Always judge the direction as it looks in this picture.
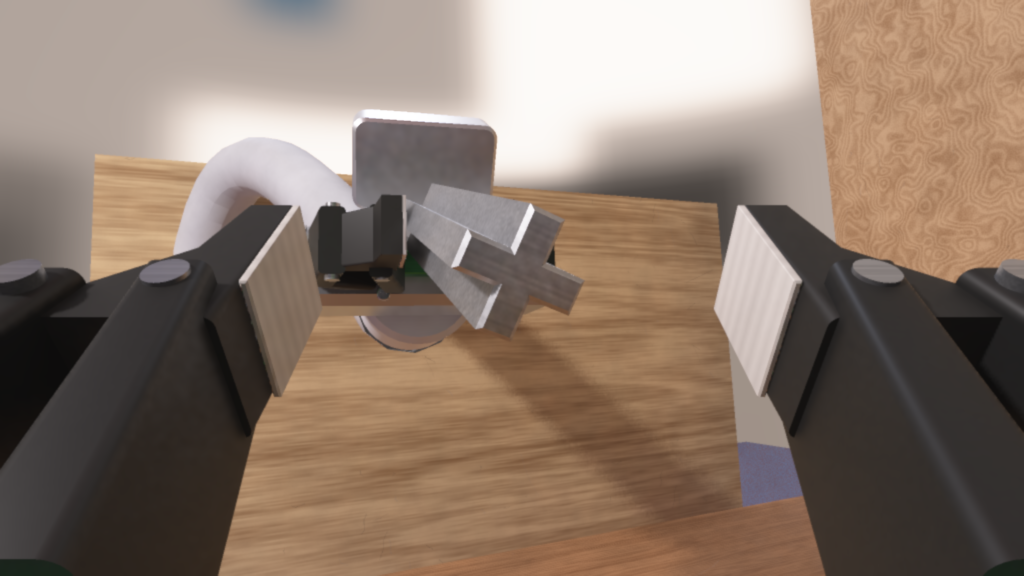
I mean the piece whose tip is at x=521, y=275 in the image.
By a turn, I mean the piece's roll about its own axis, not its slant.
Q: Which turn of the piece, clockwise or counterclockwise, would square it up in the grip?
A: Counterclockwise

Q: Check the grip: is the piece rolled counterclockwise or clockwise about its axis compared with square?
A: Clockwise

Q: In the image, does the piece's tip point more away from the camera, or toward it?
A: Toward
